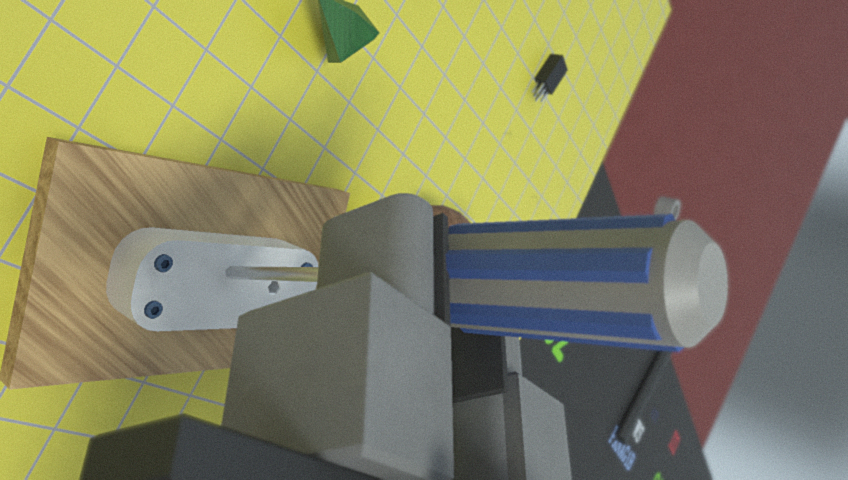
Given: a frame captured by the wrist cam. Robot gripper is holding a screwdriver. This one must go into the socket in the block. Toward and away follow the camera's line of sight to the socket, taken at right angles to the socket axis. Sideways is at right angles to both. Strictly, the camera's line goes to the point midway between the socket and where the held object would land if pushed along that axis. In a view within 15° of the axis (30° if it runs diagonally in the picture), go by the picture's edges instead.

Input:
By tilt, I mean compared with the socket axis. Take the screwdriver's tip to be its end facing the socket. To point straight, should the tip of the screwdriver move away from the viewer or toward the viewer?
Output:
toward

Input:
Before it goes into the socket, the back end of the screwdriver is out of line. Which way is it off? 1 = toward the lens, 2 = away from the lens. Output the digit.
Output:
1

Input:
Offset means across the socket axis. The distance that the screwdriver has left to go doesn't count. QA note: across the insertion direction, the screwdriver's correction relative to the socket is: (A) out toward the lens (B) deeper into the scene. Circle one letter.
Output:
B

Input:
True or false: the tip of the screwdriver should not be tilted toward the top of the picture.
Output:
False

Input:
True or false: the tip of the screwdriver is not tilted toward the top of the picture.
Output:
True

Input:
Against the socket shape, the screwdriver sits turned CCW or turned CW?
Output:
CW

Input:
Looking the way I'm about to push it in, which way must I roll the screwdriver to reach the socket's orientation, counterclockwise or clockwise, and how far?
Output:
Counterclockwise, 22°.

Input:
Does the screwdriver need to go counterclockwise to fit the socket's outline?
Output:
Yes
